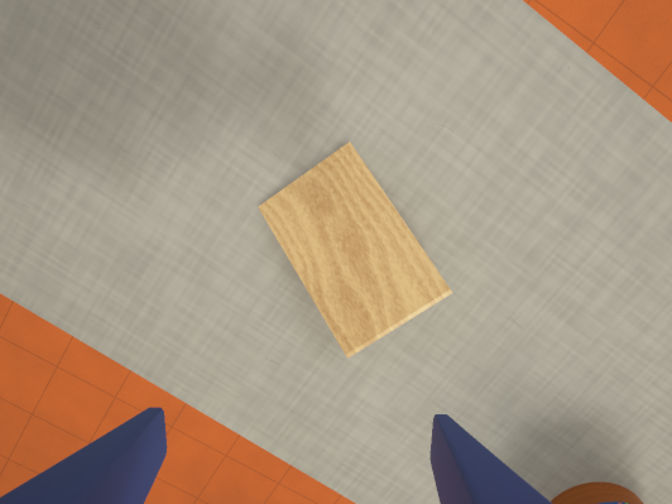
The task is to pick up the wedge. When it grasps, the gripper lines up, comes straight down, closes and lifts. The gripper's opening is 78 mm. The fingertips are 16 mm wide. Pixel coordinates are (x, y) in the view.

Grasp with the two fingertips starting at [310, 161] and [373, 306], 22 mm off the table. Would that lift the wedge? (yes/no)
no
